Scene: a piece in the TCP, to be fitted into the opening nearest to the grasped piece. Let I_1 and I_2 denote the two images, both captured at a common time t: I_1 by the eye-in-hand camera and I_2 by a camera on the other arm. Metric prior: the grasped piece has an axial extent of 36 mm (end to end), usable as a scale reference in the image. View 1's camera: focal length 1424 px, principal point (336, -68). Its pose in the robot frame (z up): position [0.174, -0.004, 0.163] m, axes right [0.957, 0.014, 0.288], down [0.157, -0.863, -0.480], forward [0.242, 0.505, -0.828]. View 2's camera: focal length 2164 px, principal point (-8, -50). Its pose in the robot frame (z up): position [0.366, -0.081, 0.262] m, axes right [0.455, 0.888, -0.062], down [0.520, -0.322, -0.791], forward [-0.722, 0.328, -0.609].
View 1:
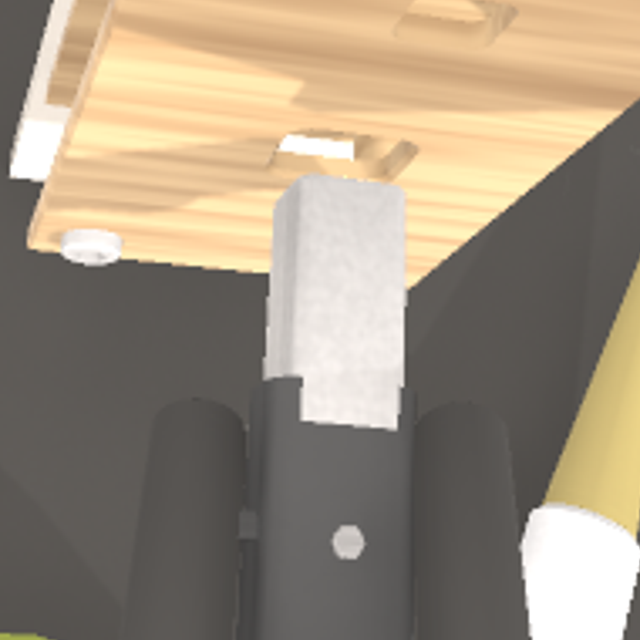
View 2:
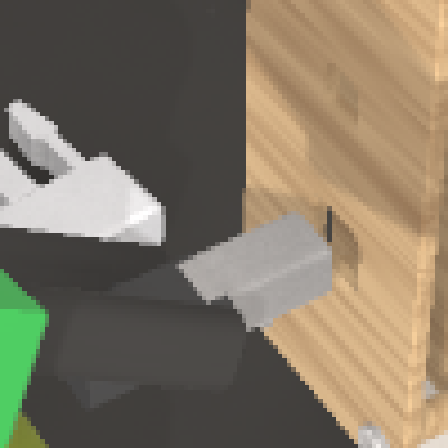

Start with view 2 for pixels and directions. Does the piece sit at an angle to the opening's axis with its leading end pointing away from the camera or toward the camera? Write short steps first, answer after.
Leading end at (313, 250)
10 mm back along its center line: (246, 281)
If it were straight, that would be at (247, 280)
The difference has a component of 1.0 px away from the camera
At about 2.97 px/mm, that's 1.0 / 2.97 = 0.3 mm
Its rear end leans asin(0.3 / 10) = 2° that way, so its leading end points toward the camera
Final answer: Toward
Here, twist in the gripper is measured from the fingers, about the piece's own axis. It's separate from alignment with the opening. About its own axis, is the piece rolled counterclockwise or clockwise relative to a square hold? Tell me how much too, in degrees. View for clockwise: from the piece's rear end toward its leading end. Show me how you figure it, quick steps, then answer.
Across its leading end, its midline runs from (295, 230) to (331, 272)
Square in the fingers, that would run from (296, 237) to (331, 264)
So it's rolled about 18° clockwise
Final answer: Clockwise, 18°
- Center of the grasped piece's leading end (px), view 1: (339, 195)
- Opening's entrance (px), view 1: (340, 159)
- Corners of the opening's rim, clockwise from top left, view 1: (296, 128), (420, 144), (380, 187), (264, 173)
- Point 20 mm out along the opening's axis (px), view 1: (336, 417)
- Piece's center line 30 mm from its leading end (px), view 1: (324, 616)
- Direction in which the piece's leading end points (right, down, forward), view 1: [0.03, -0.88, 0.48]
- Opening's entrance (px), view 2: (334, 244)
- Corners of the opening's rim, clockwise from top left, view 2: (313, 192), (358, 240), (355, 296), (311, 247)
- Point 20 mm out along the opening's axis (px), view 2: (201, 302)
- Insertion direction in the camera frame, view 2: [0.89, -0.32, 0.33]
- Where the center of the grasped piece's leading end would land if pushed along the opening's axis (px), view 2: (333, 242)
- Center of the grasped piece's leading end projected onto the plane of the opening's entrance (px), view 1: (339, 157)
